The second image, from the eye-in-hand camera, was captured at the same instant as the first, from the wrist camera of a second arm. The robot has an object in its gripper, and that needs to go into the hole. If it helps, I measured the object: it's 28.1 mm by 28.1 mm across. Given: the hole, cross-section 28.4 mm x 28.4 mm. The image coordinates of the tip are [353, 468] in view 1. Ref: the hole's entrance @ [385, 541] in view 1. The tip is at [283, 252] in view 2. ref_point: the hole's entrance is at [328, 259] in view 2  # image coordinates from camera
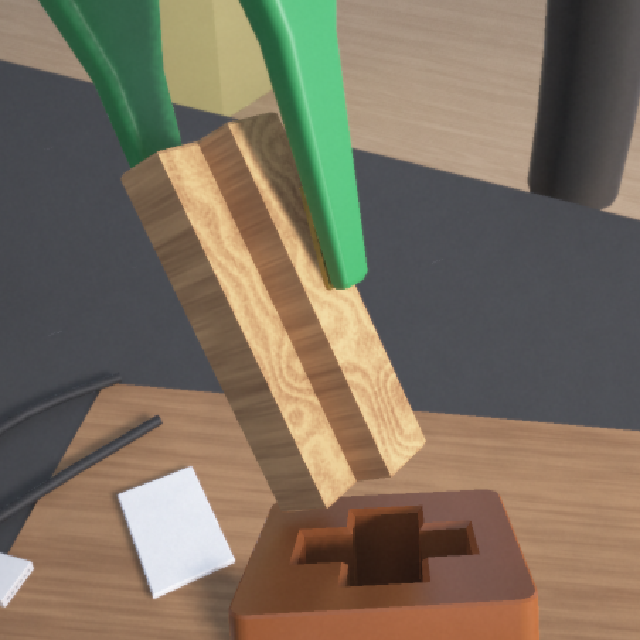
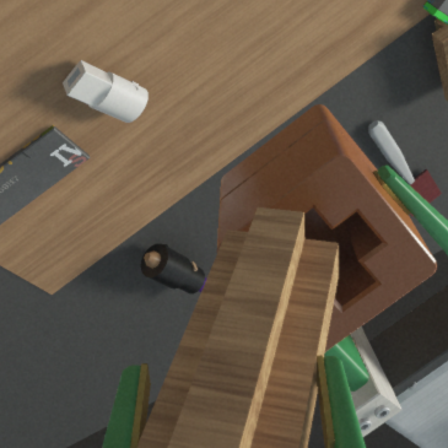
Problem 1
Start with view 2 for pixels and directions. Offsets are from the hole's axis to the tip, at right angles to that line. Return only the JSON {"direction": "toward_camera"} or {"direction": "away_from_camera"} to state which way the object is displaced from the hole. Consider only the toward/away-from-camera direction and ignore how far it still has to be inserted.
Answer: {"direction": "toward_camera"}
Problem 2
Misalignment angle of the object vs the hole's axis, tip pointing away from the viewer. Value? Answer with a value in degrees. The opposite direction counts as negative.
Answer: -12
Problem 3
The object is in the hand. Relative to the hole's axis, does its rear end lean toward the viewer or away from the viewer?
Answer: Away
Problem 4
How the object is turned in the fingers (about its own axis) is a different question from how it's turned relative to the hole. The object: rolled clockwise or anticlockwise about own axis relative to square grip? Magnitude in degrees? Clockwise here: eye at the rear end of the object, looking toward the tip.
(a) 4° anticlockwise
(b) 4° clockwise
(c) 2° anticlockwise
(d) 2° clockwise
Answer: c
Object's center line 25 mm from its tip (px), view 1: [296, 347]
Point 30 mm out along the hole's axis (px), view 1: [377, 365]
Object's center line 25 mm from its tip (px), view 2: [260, 330]
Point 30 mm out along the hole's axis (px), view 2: [346, 326]
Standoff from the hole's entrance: 8.3 mm
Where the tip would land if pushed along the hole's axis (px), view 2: [280, 236]
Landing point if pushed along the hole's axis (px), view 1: [355, 512]
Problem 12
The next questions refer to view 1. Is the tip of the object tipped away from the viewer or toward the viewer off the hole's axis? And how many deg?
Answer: 1° away
